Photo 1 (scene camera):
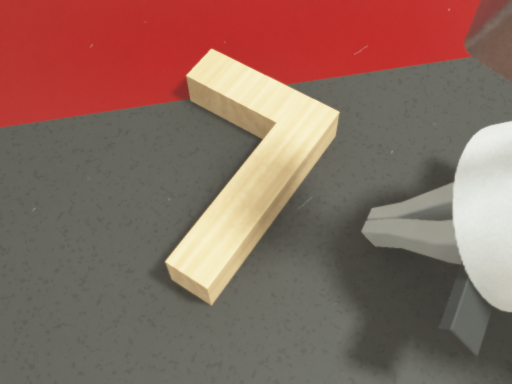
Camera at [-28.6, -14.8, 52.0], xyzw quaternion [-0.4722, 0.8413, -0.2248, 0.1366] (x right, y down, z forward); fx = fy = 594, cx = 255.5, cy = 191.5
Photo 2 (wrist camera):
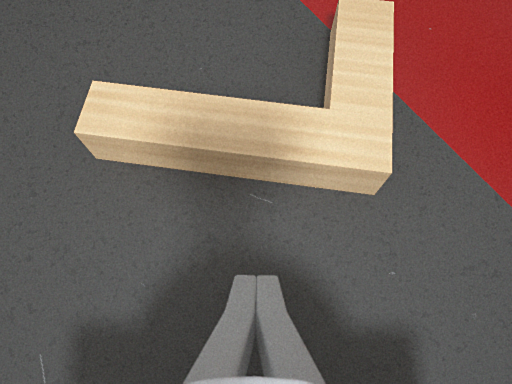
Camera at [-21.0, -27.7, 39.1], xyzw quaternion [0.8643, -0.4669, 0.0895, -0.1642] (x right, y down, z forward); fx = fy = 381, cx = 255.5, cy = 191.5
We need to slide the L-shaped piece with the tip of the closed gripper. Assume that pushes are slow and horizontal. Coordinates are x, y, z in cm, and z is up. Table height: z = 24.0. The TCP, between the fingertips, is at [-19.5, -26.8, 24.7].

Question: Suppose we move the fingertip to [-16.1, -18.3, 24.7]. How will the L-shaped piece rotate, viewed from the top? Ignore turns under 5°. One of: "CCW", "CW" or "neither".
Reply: CW

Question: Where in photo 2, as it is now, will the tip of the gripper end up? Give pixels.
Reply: [136, 115]

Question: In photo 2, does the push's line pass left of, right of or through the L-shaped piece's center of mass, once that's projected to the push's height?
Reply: Left of it

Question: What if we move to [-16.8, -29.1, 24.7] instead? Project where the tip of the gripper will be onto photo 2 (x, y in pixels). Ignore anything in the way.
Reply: [347, 262]

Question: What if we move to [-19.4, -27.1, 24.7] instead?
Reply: [265, 291]

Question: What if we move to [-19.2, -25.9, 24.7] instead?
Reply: [240, 270]

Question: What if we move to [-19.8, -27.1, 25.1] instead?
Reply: [259, 298]
